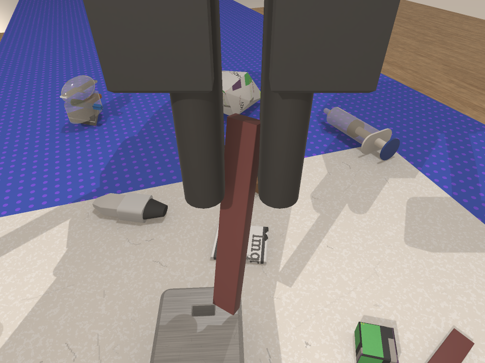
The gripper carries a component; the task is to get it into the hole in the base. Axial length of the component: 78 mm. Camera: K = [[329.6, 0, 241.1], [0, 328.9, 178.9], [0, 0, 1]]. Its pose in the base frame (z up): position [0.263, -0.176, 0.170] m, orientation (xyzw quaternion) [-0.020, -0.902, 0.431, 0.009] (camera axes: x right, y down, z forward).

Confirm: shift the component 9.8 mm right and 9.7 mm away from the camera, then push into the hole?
Not yet. That move goes the wrong way. Tilt the component's top 7° left and 9° towards the camera, pivoting on its lower end. Turn it 34° counterclockwise, as seen from its top. Shift the component 9.8 mm left and 9.7 mm away from the camera. Then push it straight in.
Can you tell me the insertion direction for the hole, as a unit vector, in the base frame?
[0.00, 0.00, -1.00]
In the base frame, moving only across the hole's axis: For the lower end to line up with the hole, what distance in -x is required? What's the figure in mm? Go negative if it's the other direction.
-10.8
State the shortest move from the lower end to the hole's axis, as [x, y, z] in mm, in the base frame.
[10.8, -8.6, 0.0]
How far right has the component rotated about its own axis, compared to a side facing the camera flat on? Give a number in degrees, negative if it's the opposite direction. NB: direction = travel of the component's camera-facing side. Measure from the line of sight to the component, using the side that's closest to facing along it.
-28
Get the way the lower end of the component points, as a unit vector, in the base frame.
[0.10, 0.17, -0.98]
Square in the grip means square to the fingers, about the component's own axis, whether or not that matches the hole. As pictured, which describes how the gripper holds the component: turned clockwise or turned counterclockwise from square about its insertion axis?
It's held turned clockwise from square.
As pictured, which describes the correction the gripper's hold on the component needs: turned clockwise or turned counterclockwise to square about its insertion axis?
It needs to be turned counterclockwise.
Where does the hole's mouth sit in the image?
(203, 310)
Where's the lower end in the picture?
(226, 305)
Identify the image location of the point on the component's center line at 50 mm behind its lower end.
(237, 200)
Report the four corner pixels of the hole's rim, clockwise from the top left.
(192, 305), (214, 304), (214, 314), (191, 315)
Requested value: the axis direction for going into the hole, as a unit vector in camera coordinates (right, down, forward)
[0.00, 0.78, 0.63]
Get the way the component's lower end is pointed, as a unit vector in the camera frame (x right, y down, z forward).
[-0.10, 0.87, 0.48]
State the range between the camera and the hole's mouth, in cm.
16.2 cm
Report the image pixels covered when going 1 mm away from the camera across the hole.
2.0
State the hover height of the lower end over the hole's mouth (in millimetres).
18.0 mm
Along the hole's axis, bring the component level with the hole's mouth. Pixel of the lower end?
(227, 327)
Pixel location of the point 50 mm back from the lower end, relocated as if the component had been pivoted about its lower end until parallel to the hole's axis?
(221, 217)
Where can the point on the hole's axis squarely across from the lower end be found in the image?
(200, 287)
